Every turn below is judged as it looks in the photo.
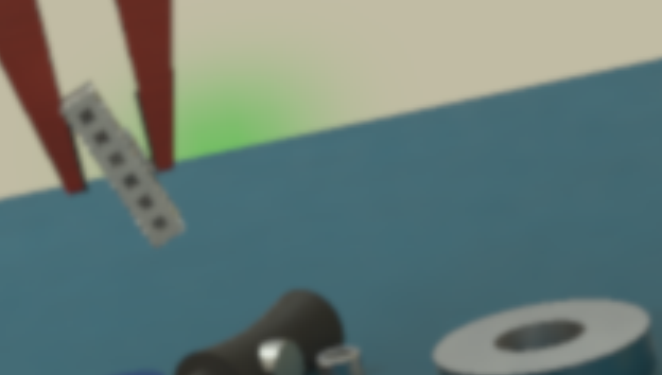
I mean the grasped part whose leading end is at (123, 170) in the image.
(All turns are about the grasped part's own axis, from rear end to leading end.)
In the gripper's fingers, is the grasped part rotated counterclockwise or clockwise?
counterclockwise
